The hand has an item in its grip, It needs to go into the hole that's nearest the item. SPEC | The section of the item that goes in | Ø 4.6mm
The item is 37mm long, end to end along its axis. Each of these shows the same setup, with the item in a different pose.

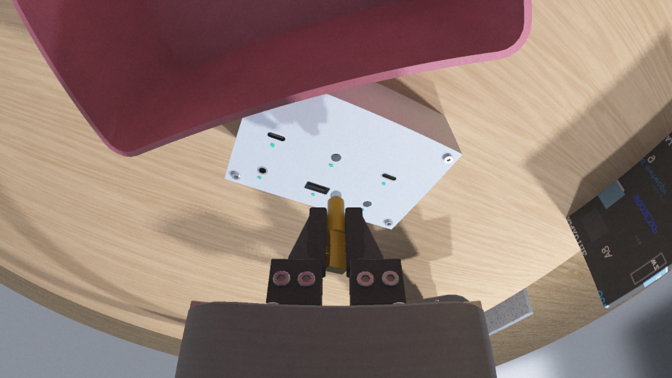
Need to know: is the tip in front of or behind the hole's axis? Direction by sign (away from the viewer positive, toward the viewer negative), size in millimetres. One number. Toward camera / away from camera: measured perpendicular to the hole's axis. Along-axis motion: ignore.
0.0

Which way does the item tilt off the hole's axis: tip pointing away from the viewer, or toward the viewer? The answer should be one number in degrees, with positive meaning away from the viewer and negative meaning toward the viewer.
0.0

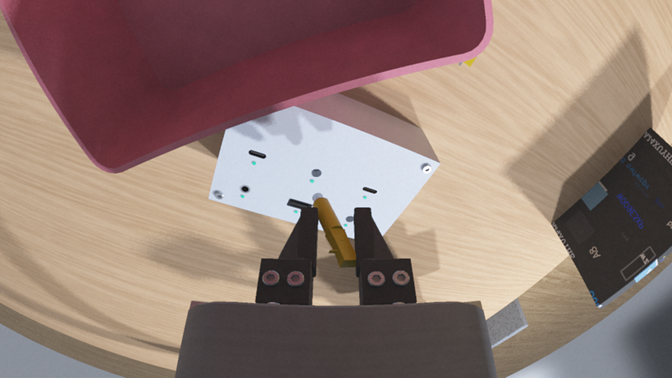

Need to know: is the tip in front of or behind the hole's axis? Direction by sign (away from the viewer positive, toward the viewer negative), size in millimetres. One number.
-4.7

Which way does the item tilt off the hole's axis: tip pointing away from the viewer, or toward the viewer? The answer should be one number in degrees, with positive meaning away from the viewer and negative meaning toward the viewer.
-0.4

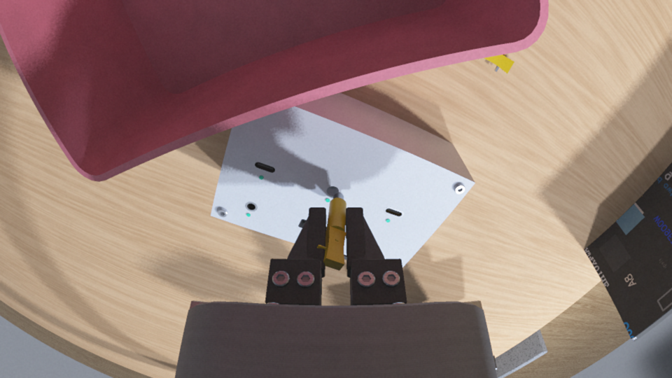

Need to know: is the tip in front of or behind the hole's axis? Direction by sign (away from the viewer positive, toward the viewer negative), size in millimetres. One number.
3.0

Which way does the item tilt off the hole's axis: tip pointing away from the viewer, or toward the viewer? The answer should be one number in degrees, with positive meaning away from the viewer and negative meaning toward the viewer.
-0.1

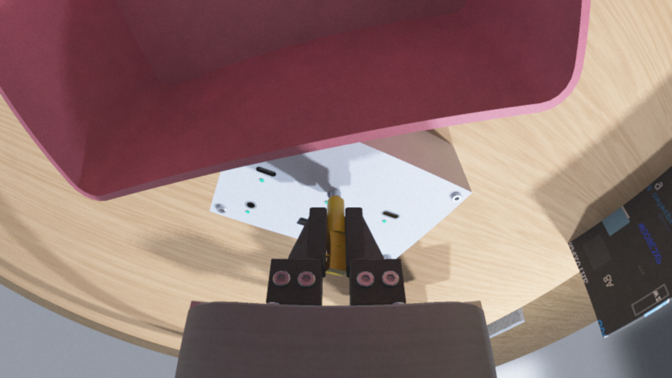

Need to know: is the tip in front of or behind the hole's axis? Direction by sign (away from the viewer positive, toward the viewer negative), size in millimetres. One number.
-1.5

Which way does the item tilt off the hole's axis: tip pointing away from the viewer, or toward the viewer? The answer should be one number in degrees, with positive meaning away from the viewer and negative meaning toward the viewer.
-3.2

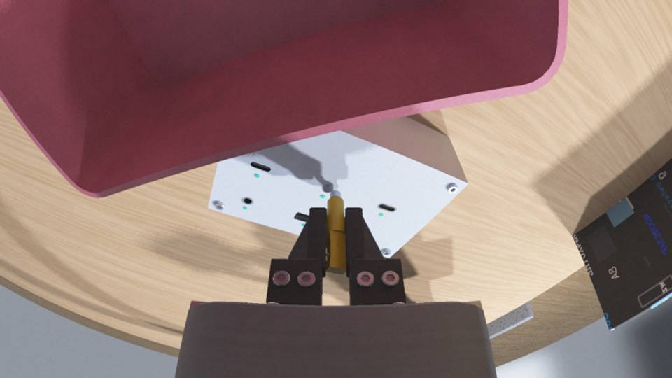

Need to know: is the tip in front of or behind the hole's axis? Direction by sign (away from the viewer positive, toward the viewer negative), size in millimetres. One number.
0.2

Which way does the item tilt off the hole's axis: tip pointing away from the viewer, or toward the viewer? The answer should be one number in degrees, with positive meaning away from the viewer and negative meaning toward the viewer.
-0.9

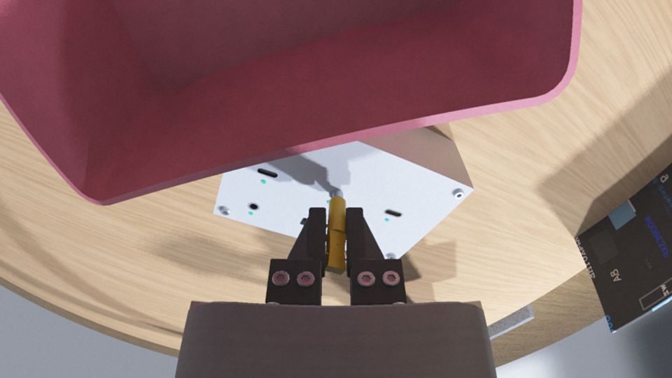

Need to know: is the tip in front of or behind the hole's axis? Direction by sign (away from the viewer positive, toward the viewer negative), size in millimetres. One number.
-1.2

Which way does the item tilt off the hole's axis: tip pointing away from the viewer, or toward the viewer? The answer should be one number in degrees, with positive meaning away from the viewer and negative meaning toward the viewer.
-0.1

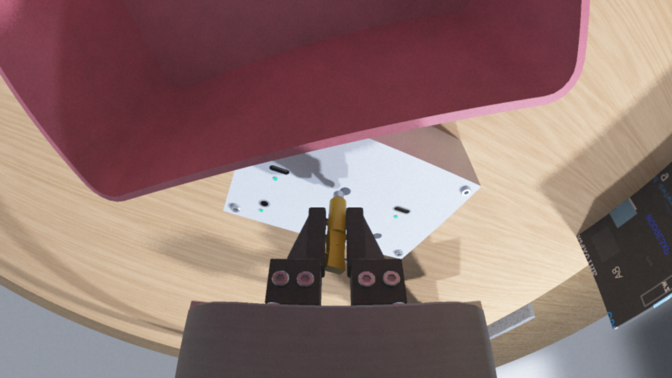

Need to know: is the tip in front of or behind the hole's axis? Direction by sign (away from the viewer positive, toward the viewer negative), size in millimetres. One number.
-1.9

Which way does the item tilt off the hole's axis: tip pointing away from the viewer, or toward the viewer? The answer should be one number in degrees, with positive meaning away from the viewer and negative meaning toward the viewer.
0.1

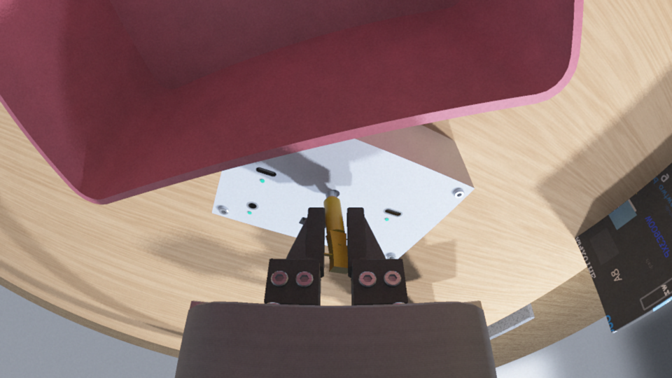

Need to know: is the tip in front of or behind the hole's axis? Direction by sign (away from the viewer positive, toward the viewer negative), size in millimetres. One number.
-0.3

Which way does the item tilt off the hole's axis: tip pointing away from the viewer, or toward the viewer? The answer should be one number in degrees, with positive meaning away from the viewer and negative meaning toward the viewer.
-0.4
